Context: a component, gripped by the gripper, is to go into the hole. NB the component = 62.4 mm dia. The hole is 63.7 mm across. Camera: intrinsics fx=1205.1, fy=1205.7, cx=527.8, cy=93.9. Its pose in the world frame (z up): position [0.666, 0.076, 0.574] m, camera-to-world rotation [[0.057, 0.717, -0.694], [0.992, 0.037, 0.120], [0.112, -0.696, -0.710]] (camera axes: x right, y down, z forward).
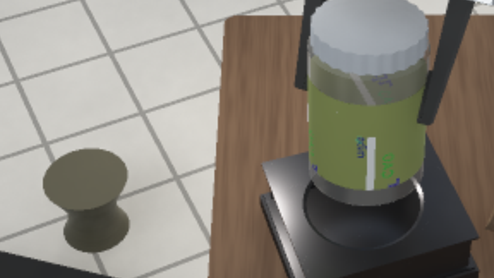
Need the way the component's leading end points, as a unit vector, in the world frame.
[0.17, 0.00, -0.99]
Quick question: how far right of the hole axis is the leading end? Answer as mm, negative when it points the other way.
1.1
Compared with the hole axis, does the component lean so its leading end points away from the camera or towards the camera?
Towards
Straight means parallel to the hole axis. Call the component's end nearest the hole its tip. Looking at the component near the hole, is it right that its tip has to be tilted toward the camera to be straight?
No
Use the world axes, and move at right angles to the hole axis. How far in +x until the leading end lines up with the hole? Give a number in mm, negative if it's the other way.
2.7
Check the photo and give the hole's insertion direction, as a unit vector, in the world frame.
[0.00, 0.00, -1.00]
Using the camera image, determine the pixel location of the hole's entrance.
[363, 201]
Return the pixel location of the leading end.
[366, 170]
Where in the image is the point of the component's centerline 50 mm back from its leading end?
[368, 97]
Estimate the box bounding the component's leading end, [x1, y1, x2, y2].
[313, 138, 419, 205]
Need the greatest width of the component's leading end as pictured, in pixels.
107 px
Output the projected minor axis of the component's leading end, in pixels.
67 px
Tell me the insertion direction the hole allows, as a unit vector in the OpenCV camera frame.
[-0.11, 0.70, 0.71]
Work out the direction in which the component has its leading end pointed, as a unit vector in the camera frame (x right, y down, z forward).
[-0.10, 0.81, 0.58]
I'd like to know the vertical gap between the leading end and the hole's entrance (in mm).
23.5 mm
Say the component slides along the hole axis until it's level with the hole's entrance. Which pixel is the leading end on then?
[365, 198]
